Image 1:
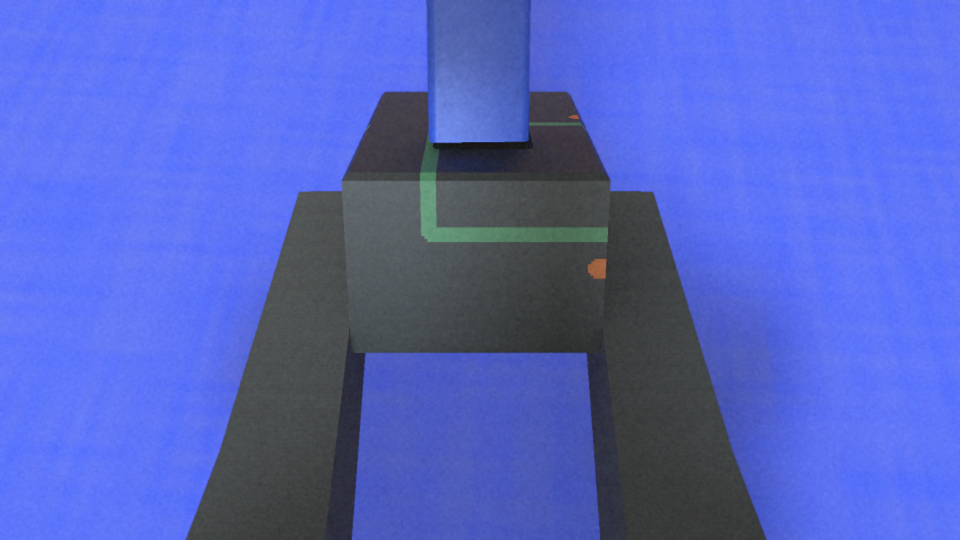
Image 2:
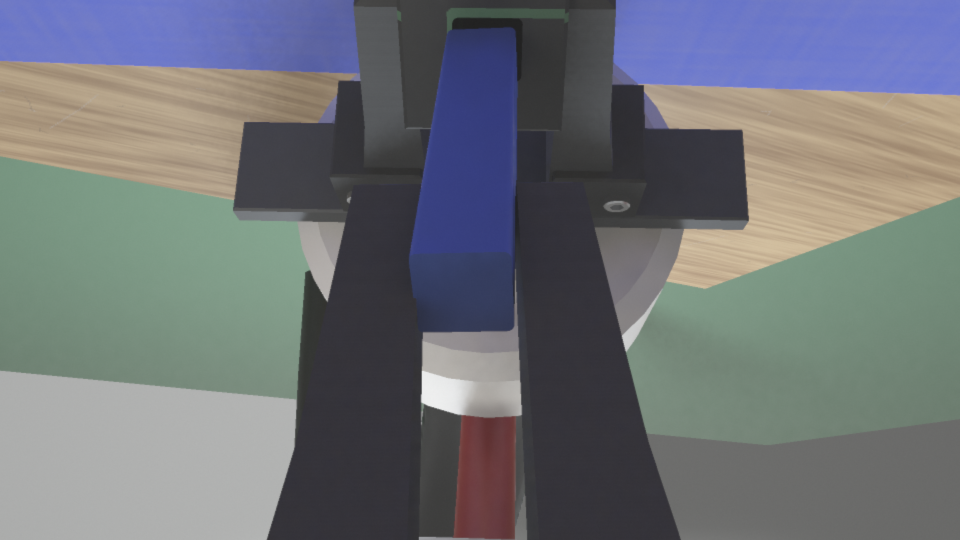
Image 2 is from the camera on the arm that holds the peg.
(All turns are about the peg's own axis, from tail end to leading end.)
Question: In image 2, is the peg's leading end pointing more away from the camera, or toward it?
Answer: away

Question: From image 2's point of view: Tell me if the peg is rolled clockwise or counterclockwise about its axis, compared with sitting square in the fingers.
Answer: counterclockwise
